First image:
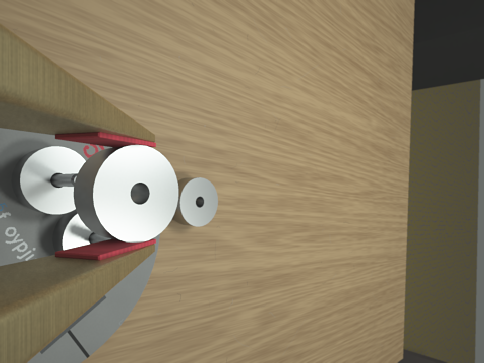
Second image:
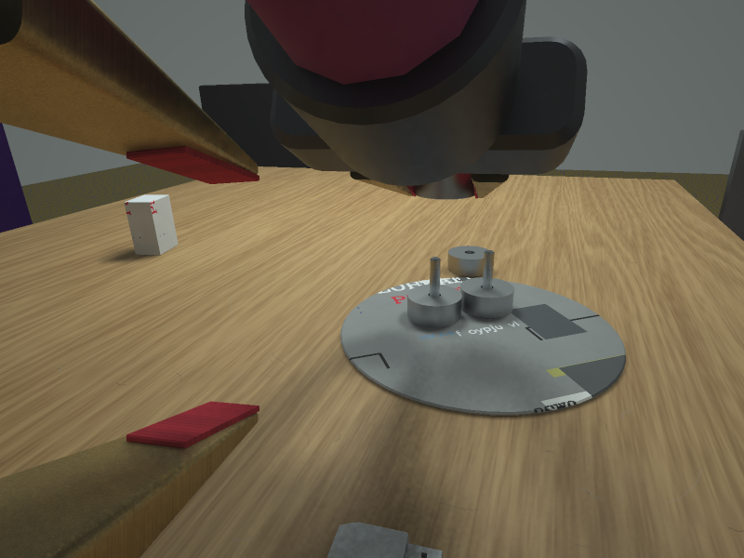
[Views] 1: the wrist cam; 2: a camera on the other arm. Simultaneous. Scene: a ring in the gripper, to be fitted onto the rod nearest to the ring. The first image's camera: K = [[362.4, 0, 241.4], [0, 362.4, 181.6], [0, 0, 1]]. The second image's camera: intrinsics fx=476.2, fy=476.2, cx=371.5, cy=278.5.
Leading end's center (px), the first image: (118, 192)
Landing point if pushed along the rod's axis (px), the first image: (75, 191)
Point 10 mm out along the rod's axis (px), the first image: (87, 180)
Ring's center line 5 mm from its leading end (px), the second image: (445, 186)
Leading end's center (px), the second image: (445, 194)
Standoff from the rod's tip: 42.4 mm
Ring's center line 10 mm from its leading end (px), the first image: (132, 193)
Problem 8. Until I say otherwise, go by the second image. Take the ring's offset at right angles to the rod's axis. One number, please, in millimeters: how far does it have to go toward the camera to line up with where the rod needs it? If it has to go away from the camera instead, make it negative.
-2.3 mm
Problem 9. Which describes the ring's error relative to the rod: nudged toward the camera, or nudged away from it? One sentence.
It's nudged toward the camera.
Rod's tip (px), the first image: (78, 180)
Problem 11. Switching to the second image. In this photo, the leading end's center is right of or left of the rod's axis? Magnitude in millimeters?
5.0 mm right
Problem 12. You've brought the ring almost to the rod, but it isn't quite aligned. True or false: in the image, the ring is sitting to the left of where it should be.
False
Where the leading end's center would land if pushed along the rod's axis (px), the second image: (443, 259)
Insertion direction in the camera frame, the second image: [0.03, 0.93, 0.37]
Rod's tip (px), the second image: (435, 257)
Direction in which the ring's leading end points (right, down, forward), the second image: [0.02, 0.94, 0.34]
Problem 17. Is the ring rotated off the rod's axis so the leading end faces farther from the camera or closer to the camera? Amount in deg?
2° closer
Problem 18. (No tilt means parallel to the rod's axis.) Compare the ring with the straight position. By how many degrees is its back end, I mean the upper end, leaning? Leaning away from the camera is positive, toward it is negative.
+2°
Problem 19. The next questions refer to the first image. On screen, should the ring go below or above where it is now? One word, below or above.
above
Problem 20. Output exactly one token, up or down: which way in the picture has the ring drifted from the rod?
down
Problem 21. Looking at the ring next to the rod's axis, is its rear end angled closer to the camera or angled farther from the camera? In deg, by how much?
2° farther
